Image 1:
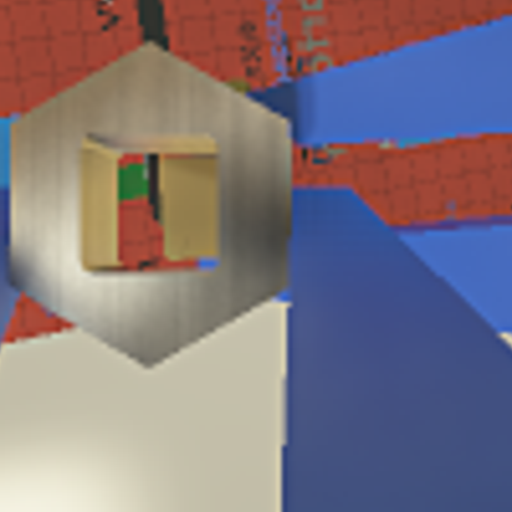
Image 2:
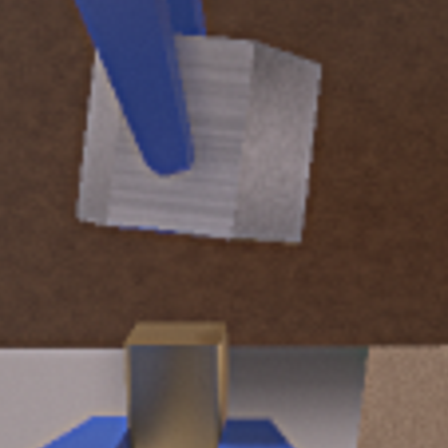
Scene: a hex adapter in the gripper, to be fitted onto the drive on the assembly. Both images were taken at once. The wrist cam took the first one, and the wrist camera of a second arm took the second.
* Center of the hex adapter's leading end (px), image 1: (174, 210)
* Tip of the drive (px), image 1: (212, 207)
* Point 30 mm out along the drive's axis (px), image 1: (225, 231)
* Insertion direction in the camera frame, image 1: [-0.12, 0.00, 0.99]
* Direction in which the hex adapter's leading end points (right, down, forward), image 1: [0.00, 0.11, 0.99]
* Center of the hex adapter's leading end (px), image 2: (186, 230)
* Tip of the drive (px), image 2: (177, 333)
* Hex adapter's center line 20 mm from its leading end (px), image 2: (203, 85)
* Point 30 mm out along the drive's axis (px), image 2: (172, 107)
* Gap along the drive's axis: 13.2 mm
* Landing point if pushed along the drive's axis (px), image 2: (188, 325)
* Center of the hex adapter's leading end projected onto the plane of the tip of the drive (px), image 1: (173, 201)
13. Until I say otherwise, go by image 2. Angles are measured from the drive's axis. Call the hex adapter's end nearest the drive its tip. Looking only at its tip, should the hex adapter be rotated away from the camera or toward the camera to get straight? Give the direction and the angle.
Away from the camera, 5.7°
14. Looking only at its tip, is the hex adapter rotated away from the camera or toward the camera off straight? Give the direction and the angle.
Toward the camera, 5.7°
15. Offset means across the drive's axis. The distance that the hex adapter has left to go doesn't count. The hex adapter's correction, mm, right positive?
-1.6 mm
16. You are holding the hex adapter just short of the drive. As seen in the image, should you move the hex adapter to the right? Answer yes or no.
No
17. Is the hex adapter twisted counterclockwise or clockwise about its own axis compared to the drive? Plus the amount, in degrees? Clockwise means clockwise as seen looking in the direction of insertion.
Clockwise, 3.7 degrees
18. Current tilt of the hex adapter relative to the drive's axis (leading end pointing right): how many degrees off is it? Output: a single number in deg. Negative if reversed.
-7.4
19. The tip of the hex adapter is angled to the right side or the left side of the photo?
It is angled to the left side.
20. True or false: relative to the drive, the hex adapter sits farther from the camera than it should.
True
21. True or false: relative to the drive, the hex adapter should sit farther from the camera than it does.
False
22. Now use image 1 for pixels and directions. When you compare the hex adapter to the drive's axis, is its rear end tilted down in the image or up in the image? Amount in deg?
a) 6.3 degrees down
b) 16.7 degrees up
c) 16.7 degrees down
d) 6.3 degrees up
d
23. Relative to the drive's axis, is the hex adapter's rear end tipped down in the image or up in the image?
Up
